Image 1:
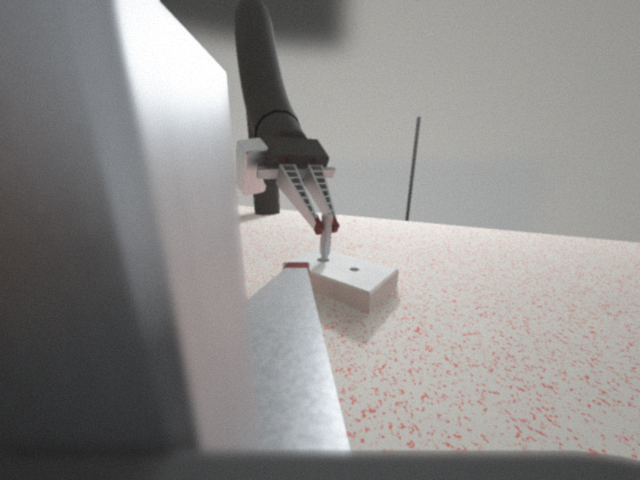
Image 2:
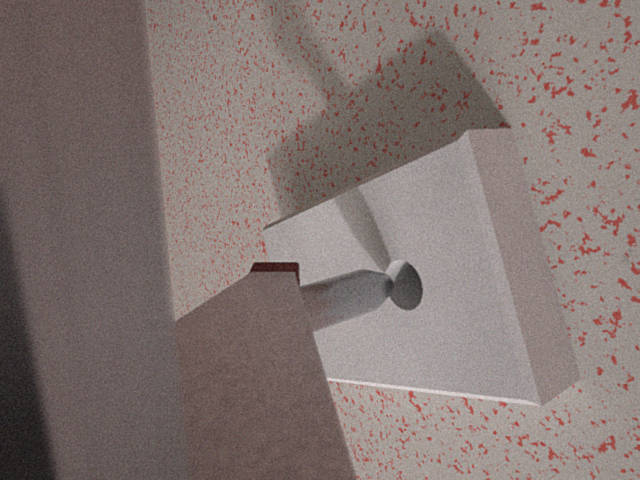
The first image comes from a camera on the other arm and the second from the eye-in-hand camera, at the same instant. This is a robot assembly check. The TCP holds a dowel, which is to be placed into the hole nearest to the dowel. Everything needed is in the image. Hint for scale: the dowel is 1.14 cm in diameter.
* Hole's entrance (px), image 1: (323, 259)
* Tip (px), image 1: (324, 258)
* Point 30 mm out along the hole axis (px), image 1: (323, 232)
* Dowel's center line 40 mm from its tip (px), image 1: (326, 220)
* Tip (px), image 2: (386, 284)
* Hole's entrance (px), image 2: (402, 285)
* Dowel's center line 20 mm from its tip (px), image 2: (324, 303)
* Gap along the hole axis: 3.2 mm
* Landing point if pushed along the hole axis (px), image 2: (395, 281)
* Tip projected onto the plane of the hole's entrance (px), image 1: (324, 260)
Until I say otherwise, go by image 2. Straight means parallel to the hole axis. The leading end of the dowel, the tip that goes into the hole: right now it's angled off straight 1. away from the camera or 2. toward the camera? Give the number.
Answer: 2
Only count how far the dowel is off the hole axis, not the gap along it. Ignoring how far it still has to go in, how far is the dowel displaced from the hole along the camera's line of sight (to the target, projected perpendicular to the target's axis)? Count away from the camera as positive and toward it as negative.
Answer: +2.5 mm
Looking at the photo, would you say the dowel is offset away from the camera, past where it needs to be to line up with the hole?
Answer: Yes
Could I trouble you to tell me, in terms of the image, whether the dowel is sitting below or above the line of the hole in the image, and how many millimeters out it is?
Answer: Above, 1.5 mm
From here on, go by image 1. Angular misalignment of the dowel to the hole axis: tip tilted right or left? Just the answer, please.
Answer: Left
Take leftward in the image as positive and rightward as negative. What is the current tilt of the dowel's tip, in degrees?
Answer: 3°
